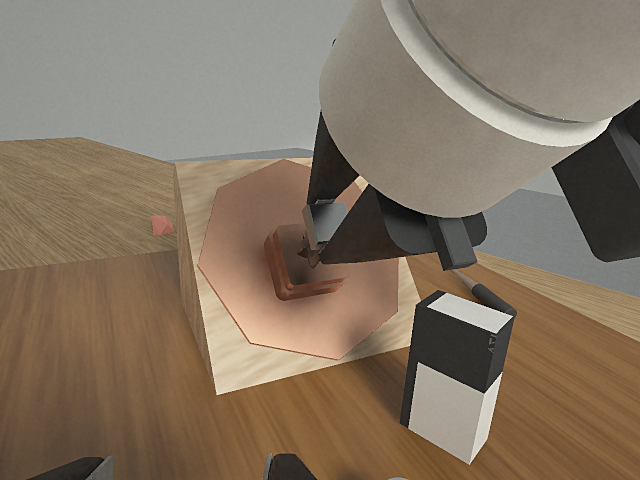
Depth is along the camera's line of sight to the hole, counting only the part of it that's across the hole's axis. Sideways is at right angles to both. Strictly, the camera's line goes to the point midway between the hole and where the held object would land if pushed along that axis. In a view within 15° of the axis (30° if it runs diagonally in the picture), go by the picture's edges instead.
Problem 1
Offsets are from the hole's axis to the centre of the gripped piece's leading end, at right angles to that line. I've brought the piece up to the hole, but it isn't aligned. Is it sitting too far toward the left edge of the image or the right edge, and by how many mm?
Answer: The left edge, 3 mm
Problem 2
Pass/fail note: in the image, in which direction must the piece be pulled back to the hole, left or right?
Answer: Right
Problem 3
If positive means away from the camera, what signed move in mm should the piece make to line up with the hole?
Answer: -3 mm
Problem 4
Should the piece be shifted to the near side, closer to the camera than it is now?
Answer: Yes
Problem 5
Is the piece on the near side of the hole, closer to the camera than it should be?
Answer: No
